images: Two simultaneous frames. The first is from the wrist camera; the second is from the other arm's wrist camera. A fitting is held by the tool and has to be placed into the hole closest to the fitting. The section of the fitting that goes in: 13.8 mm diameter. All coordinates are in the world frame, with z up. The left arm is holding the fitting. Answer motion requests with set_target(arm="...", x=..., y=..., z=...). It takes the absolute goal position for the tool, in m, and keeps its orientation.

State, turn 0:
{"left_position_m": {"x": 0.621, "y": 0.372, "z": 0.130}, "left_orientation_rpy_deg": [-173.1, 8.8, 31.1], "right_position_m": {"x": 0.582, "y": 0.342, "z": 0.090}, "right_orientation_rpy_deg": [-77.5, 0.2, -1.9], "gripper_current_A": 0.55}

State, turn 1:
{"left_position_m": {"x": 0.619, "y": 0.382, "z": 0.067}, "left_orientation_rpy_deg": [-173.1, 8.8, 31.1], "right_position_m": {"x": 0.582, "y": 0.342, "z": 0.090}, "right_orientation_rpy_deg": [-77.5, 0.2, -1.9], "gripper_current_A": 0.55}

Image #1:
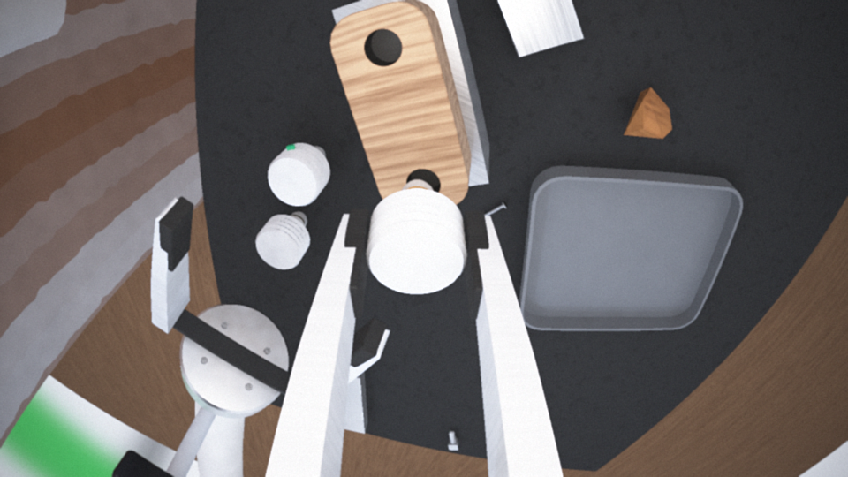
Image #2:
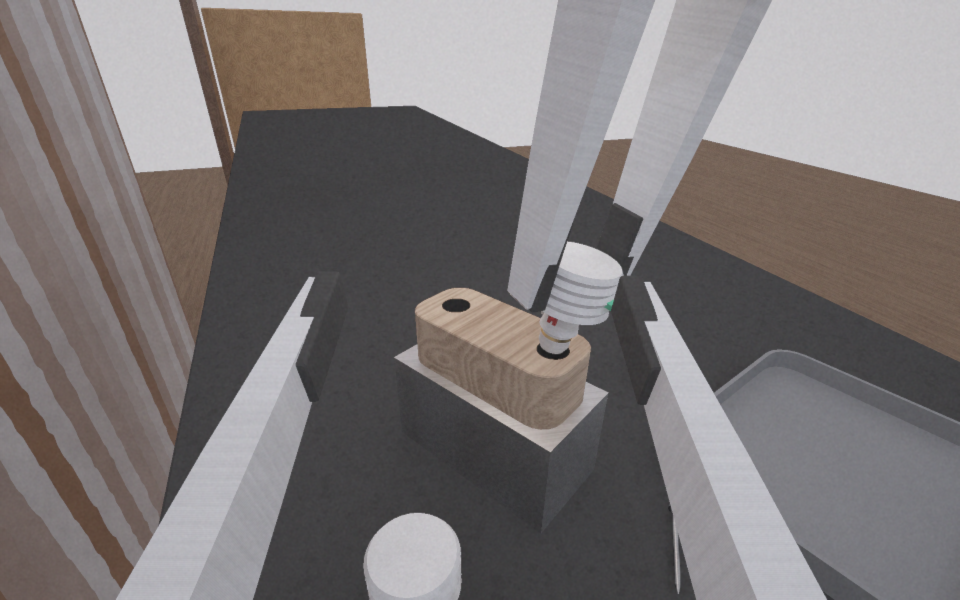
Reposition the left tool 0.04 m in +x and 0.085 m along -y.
set_target(arm="left", x=0.659, y=0.297, z=0.067)
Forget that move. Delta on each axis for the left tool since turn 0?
{"x": -0.002, "y": 0.010, "z": -0.063}
